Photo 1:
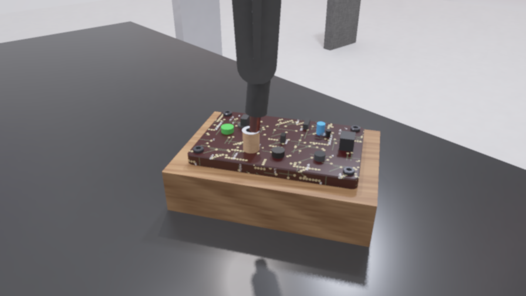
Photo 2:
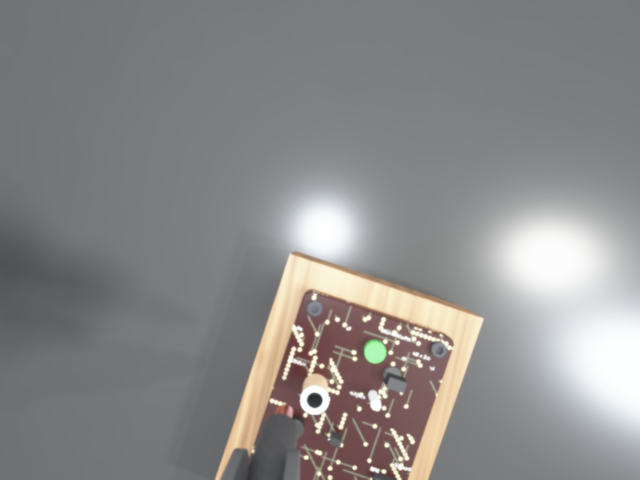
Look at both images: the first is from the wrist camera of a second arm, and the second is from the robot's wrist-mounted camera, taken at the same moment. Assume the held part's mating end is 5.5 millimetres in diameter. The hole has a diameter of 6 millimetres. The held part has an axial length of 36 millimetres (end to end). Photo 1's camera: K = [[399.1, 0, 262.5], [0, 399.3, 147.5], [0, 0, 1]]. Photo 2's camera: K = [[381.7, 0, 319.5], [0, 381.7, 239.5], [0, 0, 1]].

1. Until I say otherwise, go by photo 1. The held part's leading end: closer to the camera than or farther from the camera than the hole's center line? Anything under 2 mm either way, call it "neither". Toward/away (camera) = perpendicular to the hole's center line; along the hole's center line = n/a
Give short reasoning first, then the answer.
Photo 1: leading end at (254, 131), hole at (250, 130)
Photo 2: leading end at (285, 410), hole at (314, 400)
Let g be the gap along the axis, d the offset away from photo 1's camera, and s the offset to the right in photo 1
s ≈ 1.8 mm
In photo 1 it looks -0.5 mm out along the axis: 0.88 g + 0.47 d = -0.5
In photo 2 it looks -9.6 mm across the axis (right is positive): 1.0 d + 0.03 s = -9.6
Solving: g = 4.6 mm, d = -9.7 mm
Answer: Closer
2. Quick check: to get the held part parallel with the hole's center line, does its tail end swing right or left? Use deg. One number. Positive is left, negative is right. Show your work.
Leading end at (254, 131)
20 mm back along its center line: (257, 96)
If it were straight, that would be at (253, 95)
The difference has a component of 3.7 px right
At about 2.02 px/mm, that's 3.7 / 2.02 = 1.8 mm
Its tail end leans asin(1.8 / 20) = 5° that way, so its leading end points left
Answer: 5
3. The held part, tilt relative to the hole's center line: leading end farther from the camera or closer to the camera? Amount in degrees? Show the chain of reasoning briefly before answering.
If it were straight, the held part would be seen about 62° from end-on
It's seen about 60° from end-on
Its tail end leans 62 - 60 = 2° closer to the camera, so its leading end points farther from the camera
Answer: 2° farther
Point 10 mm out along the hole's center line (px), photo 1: (250, 113)
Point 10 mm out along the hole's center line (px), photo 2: (313, 414)
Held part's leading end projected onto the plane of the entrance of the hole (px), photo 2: (286, 404)
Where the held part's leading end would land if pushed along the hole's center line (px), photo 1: (254, 138)
